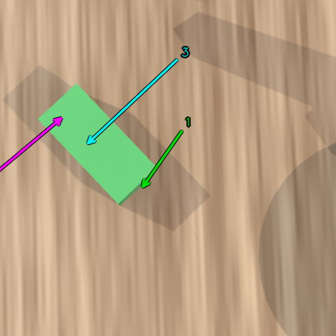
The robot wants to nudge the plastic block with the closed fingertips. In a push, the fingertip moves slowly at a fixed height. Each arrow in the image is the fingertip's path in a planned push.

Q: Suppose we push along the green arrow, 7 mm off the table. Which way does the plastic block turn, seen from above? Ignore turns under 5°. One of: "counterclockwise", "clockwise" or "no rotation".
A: clockwise
